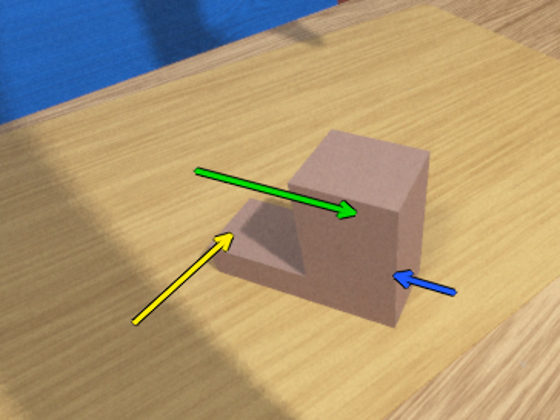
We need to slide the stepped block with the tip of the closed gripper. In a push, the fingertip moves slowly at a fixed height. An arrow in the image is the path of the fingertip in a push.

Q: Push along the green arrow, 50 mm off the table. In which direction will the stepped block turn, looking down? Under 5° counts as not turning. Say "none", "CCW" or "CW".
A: CCW
